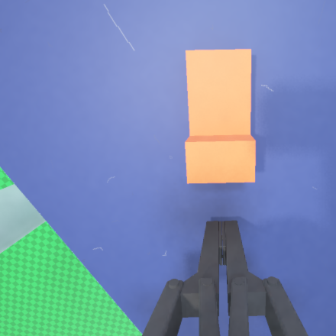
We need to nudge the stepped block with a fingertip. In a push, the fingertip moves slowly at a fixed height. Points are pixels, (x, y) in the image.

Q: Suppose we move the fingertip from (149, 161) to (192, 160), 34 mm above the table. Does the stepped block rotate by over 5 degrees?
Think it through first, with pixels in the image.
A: In the image, it goes mostly right.
The center of mass is at (220, 125).
The push's line passes below the center of mass.
Pushing right, below the center of mass, turns it counterclockwise.
Answer: Yes
